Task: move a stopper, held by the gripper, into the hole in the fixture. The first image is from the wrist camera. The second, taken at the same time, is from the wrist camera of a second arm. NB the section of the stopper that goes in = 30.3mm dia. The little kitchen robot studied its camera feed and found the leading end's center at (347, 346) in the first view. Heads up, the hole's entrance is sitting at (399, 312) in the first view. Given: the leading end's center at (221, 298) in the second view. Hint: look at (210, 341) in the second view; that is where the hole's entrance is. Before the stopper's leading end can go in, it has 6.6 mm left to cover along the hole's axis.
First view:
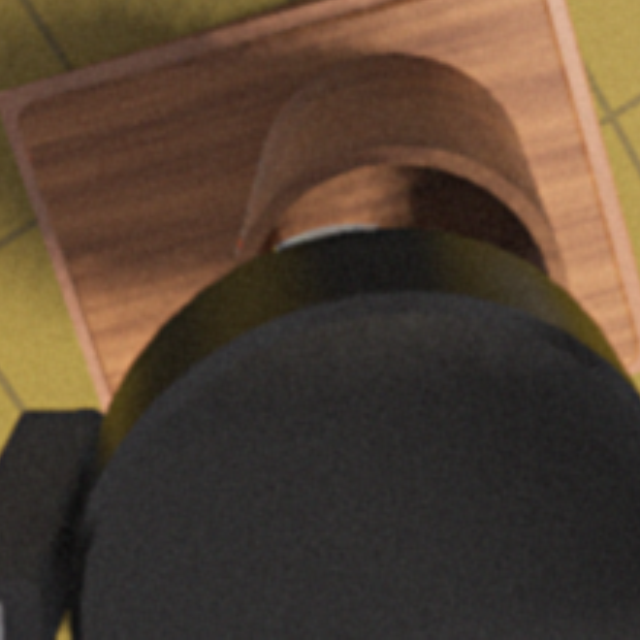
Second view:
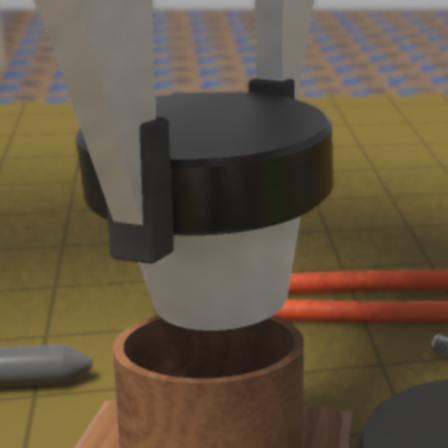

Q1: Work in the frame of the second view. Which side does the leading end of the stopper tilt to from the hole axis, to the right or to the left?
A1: right
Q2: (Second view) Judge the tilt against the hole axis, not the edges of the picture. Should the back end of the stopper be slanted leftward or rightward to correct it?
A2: It should be slanted rightward.
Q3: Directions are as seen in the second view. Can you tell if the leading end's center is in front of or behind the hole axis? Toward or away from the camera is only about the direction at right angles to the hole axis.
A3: behind
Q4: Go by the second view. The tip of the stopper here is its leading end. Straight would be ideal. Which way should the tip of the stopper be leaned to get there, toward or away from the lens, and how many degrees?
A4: Toward the lens, 6°
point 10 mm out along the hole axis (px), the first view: (401, 363)
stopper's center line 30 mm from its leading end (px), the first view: (386, 562)
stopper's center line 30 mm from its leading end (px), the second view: (208, 142)
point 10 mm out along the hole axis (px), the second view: (209, 290)
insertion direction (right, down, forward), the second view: [-0.05, 0.94, 0.35]
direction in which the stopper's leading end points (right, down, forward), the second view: [-0.01, 0.90, 0.44]
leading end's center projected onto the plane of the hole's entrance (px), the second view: (222, 331)
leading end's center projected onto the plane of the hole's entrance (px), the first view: (348, 313)
